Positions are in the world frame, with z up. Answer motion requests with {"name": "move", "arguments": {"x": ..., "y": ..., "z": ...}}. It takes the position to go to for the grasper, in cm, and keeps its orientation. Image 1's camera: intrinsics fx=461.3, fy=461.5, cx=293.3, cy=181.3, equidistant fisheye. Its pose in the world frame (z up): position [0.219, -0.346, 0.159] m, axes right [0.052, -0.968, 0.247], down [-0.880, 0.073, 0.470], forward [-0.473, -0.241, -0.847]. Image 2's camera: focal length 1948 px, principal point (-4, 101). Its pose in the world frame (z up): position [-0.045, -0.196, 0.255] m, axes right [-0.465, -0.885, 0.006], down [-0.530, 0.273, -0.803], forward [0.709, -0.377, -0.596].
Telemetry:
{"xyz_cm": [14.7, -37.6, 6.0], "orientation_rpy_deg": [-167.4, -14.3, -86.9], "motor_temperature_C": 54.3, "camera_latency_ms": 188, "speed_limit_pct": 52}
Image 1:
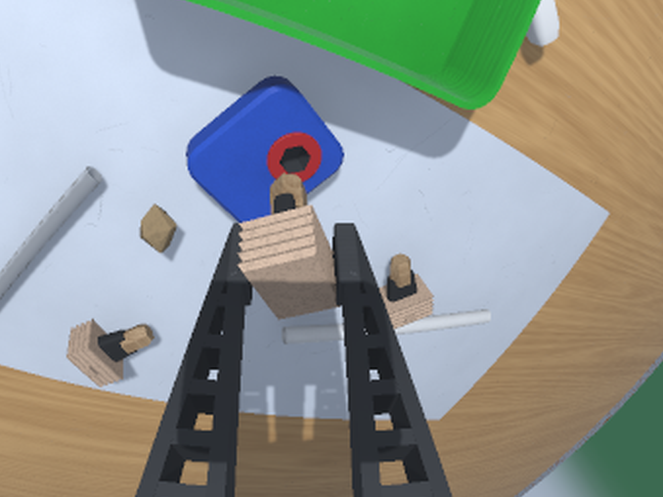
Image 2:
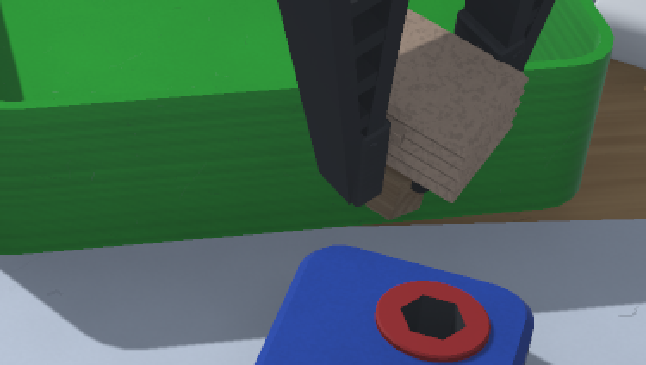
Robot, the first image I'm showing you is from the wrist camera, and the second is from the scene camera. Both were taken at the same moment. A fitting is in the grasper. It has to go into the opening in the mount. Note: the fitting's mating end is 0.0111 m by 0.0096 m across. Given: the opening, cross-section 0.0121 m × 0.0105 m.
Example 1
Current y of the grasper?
-37.6
